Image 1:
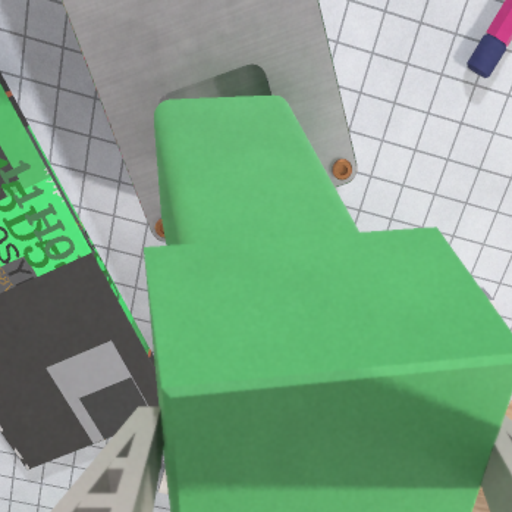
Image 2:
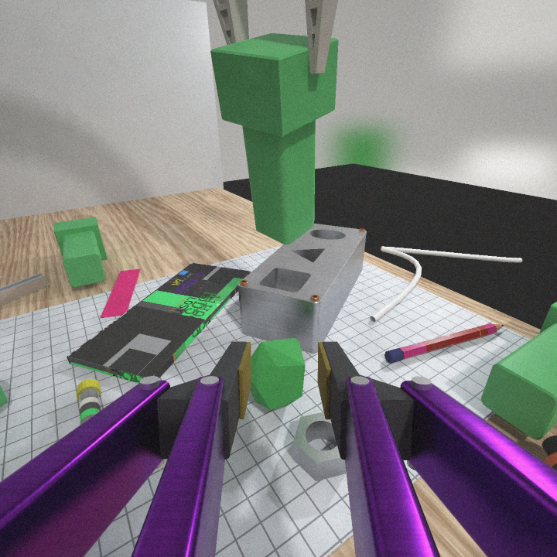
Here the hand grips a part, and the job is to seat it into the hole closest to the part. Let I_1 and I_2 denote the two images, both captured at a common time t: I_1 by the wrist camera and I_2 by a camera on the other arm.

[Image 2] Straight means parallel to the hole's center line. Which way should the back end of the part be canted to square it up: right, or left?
It should be canted right.
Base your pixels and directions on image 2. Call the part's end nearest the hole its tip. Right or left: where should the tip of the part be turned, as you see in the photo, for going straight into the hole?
left
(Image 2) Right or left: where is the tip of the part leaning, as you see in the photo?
right
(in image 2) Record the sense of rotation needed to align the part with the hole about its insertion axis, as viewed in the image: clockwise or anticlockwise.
anticlockwise
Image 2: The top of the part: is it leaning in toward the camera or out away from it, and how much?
In toward the camera, 16 degrees
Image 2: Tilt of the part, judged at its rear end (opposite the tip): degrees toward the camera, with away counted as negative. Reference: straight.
16°
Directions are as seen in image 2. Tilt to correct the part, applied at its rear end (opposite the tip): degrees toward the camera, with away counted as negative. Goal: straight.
-16°
